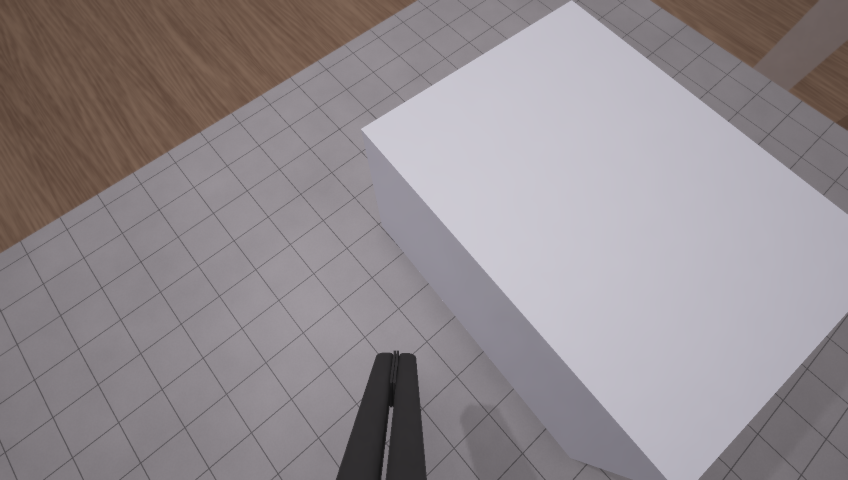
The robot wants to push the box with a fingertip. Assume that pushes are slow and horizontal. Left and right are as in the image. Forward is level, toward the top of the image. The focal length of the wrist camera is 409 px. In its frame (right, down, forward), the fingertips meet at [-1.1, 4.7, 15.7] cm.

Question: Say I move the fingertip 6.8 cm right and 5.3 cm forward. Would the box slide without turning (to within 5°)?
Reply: Yes.
